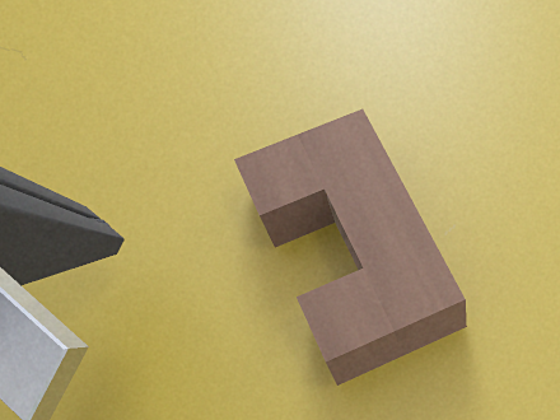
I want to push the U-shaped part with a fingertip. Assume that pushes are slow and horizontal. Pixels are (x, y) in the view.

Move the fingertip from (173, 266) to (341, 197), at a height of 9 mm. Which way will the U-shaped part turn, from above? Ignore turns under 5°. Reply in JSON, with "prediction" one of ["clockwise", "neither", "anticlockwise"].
{"prediction": "clockwise"}
